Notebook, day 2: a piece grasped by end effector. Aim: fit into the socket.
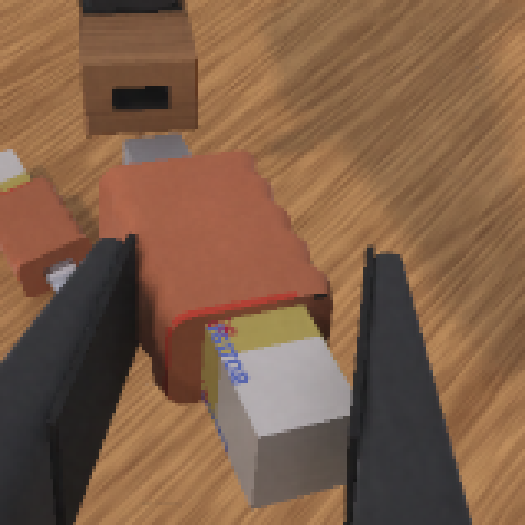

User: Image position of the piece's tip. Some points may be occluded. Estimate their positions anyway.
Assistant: [151, 147]

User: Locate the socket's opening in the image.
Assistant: [141, 98]

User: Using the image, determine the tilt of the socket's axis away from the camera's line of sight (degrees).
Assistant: 28°

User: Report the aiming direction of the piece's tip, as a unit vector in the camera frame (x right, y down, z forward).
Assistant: [-0.45, -0.50, 0.74]

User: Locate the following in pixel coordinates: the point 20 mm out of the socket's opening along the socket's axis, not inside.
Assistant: [149, 171]

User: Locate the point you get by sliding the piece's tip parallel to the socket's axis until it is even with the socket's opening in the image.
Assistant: [146, 105]

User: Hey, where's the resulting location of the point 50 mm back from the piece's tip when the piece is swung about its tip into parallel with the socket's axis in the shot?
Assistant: [180, 397]

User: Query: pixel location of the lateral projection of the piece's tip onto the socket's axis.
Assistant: [145, 139]

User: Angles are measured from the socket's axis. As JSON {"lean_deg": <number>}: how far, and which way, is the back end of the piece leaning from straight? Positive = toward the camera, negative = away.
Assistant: {"lean_deg": -3}

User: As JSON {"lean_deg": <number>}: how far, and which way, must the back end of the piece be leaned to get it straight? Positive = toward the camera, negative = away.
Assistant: {"lean_deg": 3}

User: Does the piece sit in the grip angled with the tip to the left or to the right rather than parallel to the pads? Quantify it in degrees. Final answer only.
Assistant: Left, 26°

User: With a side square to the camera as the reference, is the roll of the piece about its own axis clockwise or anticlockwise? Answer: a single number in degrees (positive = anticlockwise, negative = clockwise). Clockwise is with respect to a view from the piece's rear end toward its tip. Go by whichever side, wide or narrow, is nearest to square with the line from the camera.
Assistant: -23

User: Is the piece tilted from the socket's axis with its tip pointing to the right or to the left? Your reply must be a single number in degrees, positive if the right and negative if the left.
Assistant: -11

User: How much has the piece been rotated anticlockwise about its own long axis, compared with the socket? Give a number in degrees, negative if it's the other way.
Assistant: -3

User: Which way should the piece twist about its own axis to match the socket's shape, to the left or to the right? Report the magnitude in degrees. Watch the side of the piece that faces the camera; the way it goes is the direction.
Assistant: Left, 3°
